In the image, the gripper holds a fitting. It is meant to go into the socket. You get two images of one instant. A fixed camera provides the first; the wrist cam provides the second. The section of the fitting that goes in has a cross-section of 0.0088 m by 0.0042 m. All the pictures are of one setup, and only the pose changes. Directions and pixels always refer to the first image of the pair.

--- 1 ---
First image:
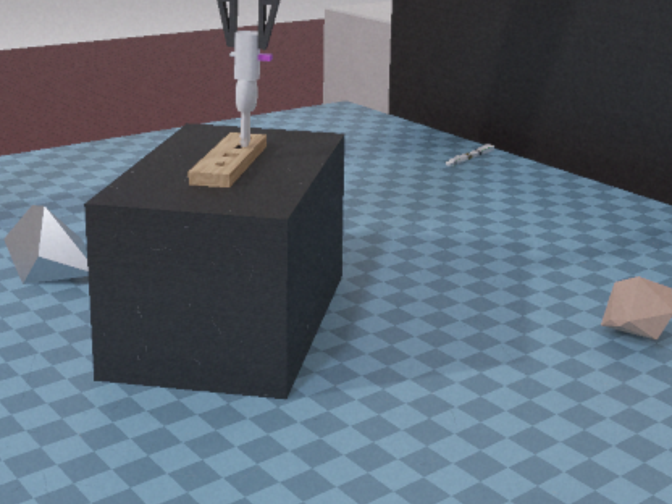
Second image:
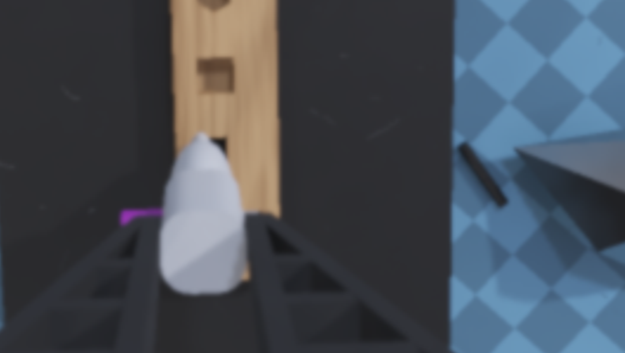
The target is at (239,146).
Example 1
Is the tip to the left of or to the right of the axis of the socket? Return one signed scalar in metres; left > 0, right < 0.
-0.004
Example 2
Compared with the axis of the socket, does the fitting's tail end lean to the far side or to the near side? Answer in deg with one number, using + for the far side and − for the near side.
+1.4
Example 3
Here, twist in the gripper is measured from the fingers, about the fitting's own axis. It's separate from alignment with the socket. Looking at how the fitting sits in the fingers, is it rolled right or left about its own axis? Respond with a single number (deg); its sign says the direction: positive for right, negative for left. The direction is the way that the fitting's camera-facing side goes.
0.0
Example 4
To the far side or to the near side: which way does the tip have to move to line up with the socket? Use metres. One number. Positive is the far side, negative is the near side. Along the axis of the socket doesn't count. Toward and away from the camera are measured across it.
+0.002

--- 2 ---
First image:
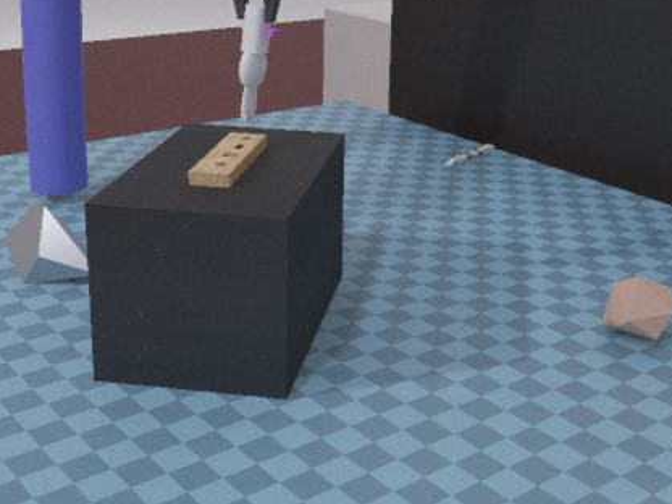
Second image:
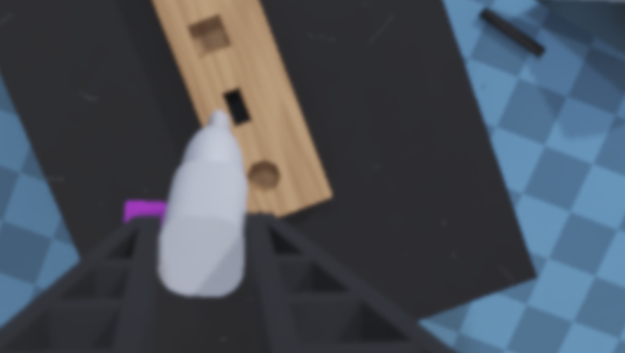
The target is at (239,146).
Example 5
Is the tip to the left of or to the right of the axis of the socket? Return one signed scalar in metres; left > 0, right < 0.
-0.005
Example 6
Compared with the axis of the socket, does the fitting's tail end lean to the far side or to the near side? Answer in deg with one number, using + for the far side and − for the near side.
+1.8
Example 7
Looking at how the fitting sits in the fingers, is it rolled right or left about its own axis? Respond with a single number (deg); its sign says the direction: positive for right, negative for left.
-3.6
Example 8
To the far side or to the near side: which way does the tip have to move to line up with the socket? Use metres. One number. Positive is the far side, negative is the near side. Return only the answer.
+0.002

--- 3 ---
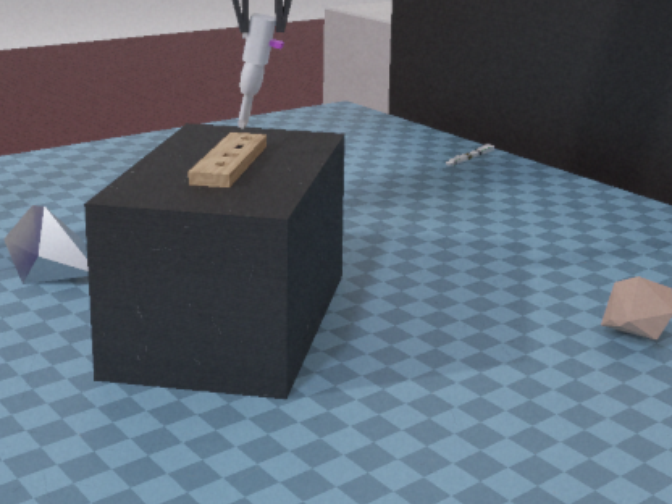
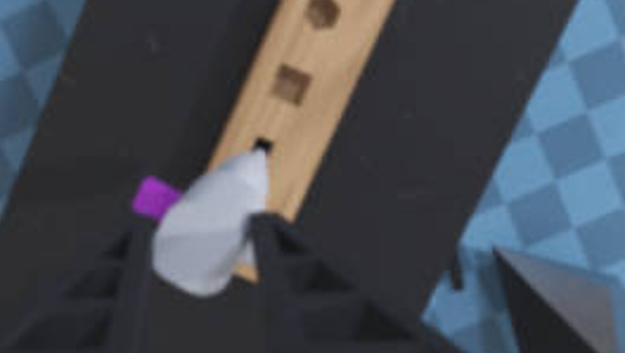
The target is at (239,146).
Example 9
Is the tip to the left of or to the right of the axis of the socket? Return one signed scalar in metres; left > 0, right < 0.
-0.002
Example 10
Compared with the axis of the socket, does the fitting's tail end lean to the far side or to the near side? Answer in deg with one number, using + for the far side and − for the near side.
-3.7
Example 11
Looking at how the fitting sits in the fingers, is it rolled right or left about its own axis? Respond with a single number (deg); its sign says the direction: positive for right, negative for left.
-26.9
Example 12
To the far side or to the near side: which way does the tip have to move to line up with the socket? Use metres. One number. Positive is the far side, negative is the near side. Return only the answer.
0.000

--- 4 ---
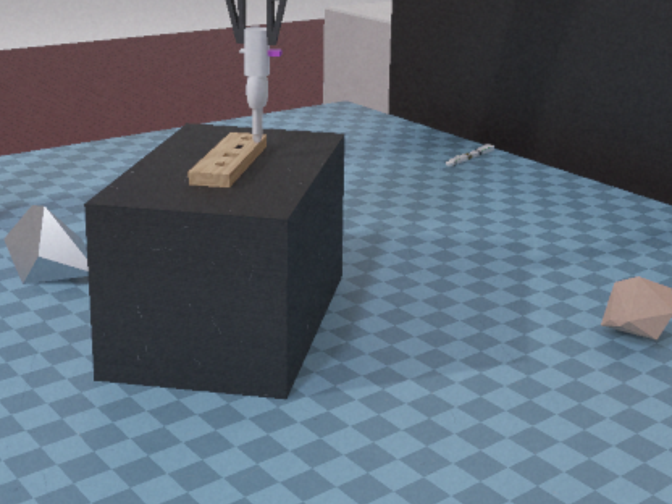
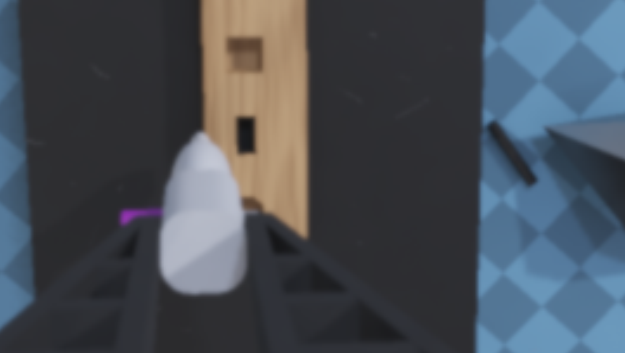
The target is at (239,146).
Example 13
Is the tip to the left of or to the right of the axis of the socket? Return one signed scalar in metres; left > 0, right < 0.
-0.012
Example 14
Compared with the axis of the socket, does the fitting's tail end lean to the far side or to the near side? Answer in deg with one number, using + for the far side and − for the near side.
+0.4
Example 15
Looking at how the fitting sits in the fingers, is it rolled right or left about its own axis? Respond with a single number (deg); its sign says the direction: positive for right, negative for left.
0.0
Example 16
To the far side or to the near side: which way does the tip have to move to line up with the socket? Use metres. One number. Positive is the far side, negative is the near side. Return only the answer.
-0.001
